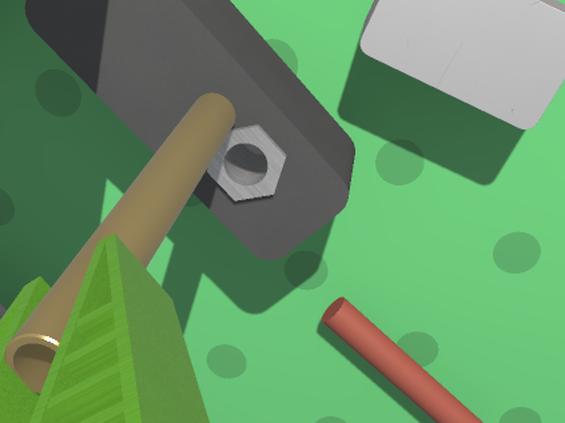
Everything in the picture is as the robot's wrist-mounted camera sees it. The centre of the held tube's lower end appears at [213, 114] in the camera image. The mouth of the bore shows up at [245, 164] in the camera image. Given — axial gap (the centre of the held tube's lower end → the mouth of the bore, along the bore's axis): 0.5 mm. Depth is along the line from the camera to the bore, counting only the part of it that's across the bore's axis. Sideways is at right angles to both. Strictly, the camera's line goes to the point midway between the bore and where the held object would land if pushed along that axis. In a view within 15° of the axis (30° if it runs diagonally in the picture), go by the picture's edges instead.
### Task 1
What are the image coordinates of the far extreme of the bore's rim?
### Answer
[235, 182]
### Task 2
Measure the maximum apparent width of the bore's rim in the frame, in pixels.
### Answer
45
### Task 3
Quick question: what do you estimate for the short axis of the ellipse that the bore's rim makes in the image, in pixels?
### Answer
41
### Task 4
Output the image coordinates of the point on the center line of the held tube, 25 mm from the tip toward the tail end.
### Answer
[187, 152]
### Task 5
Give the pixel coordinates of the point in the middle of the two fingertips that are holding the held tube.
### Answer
[99, 292]
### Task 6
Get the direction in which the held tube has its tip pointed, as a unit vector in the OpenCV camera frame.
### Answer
[0.16, -0.54, 0.82]
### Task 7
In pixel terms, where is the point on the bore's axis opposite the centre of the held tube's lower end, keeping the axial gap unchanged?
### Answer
[245, 165]
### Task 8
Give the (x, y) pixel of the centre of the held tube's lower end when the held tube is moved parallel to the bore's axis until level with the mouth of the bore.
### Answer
[214, 114]
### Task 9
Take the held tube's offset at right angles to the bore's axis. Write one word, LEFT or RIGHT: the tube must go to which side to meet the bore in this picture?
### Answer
RIGHT
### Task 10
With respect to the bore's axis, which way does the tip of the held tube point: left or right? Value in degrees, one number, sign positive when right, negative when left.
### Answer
0
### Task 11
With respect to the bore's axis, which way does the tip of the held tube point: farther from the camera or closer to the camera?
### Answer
closer
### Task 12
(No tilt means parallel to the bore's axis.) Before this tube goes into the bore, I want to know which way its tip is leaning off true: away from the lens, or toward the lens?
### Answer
Toward the lens
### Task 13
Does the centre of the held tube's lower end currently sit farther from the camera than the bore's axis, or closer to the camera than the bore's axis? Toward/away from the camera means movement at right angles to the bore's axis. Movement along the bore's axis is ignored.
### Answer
closer
